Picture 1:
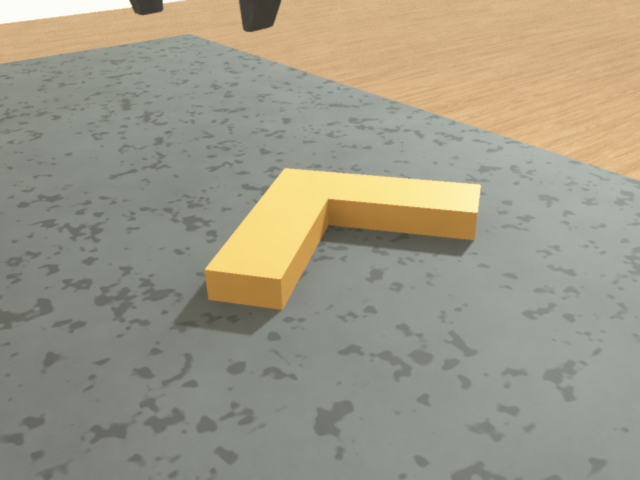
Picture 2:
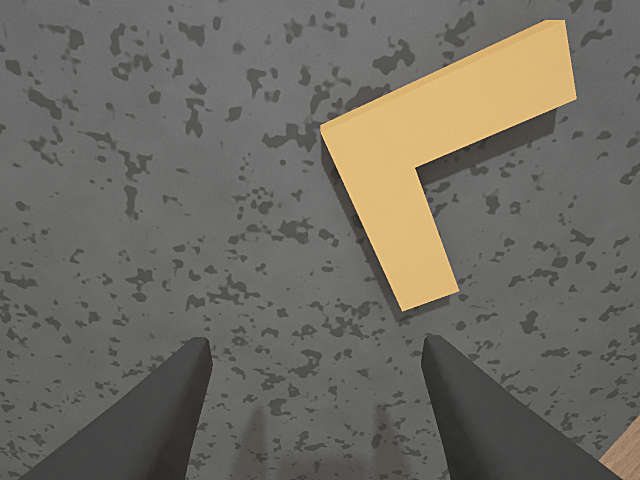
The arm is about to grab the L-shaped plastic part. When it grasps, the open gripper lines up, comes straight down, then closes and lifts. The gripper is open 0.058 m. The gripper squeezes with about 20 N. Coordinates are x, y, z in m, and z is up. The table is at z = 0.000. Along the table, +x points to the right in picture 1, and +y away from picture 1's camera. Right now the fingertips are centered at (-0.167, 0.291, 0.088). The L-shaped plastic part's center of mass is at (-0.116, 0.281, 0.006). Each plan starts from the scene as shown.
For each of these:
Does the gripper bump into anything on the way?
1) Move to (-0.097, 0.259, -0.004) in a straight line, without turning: Yes.
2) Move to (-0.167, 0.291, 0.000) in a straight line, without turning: Yes.
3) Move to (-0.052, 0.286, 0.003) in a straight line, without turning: Yes.
